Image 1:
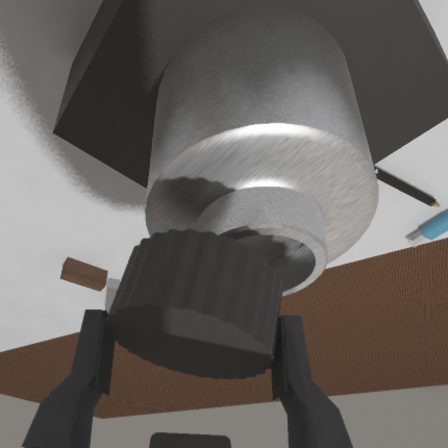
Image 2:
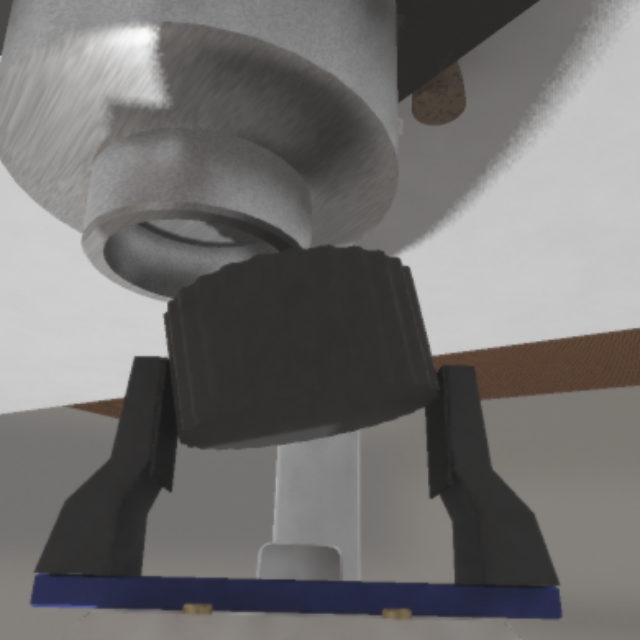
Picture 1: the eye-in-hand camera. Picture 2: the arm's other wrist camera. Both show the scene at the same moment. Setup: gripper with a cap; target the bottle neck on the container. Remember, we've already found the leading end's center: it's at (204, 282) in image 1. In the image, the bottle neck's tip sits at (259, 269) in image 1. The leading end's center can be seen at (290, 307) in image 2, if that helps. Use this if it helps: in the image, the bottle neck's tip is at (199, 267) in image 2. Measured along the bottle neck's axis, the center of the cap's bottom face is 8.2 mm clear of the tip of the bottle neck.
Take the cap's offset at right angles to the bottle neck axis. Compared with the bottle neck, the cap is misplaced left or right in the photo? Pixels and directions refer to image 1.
Left

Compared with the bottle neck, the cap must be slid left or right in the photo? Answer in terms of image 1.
Right

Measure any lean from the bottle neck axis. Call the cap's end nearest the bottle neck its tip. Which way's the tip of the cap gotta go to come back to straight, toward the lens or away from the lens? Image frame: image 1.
Toward

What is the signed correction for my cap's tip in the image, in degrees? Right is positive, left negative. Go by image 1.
-11.5°

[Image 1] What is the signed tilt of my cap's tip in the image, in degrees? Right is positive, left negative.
11.5°

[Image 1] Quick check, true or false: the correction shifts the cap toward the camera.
False

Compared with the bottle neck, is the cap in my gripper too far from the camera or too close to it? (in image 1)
It's too close to the camera.
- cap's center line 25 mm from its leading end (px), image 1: (189, 341)
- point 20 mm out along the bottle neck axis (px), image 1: (262, 314)
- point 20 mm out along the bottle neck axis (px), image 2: (192, 348)
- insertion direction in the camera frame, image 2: [0.02, -0.96, 0.27]
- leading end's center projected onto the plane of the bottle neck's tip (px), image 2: (291, 275)
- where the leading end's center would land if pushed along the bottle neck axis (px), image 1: (204, 264)
